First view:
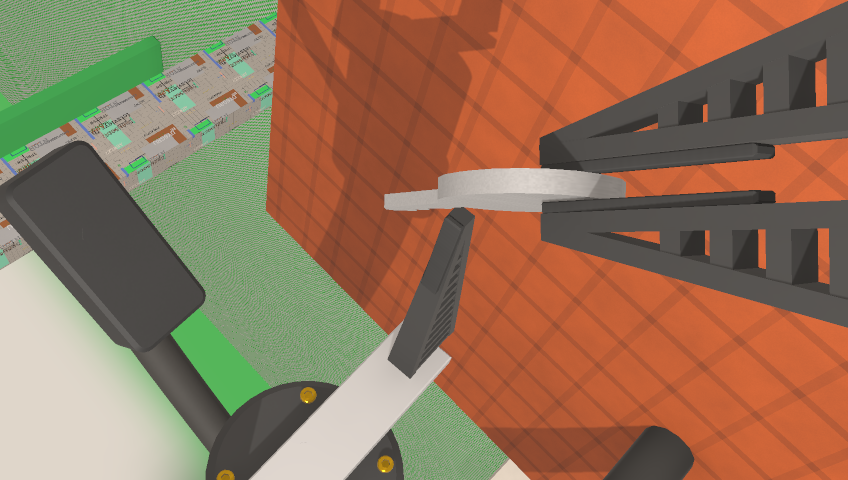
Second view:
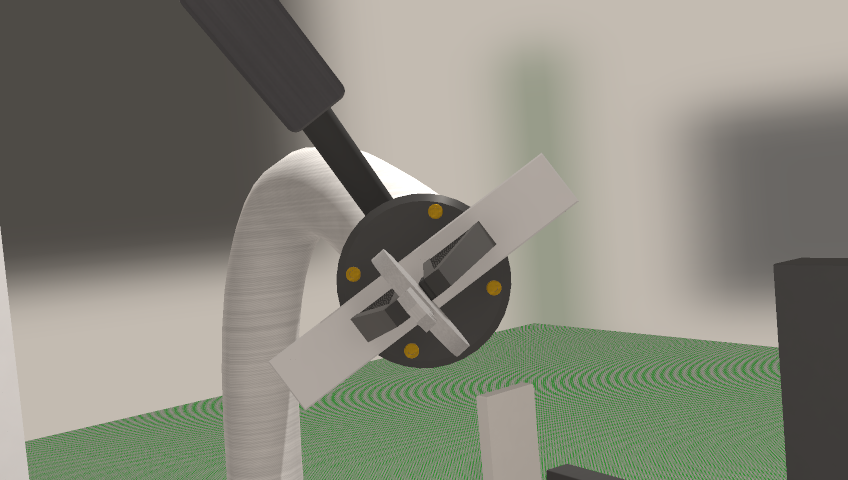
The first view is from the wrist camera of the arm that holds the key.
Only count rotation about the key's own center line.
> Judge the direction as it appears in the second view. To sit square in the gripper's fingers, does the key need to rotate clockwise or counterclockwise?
Clockwise
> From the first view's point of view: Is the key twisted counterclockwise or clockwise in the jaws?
Clockwise
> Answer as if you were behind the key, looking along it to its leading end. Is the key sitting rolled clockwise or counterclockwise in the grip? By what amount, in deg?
Clockwise, 4°
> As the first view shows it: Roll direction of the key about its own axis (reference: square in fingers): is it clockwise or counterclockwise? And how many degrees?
Clockwise, 4°
